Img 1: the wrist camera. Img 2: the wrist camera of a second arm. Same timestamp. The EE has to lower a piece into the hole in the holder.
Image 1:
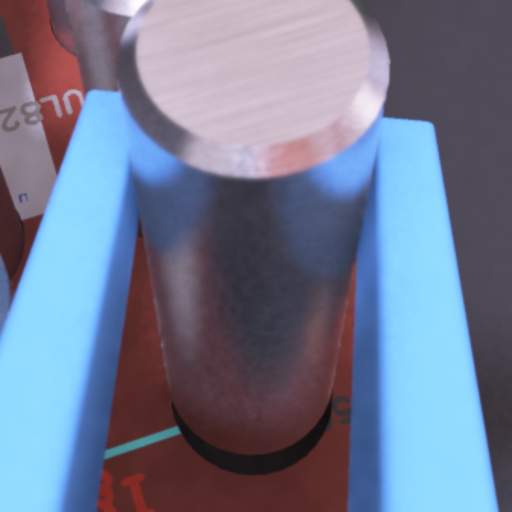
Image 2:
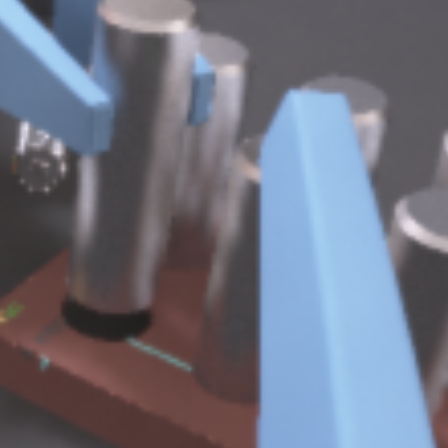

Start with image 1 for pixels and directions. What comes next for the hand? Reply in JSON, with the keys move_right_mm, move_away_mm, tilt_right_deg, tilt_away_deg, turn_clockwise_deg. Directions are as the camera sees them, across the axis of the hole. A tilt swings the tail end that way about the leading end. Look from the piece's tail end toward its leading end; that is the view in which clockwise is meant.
{"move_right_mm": 0.3, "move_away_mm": 0.0, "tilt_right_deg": 0, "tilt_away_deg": 0, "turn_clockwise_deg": 0}
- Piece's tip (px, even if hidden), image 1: (249, 374)
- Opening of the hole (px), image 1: (251, 391)
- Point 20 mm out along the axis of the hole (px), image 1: (251, 344)
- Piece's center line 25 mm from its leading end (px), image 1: (250, 309)
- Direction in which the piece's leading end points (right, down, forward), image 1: [0.05, 0.60, 0.80]
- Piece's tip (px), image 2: (111, 290)
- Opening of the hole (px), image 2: (107, 312)
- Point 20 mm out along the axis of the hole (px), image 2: (116, 253)
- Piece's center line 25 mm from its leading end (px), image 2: (122, 215)
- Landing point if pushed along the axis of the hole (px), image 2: (108, 311)
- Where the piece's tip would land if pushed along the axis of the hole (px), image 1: (249, 390)

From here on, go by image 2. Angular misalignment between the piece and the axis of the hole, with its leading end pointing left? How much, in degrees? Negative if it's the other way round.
0
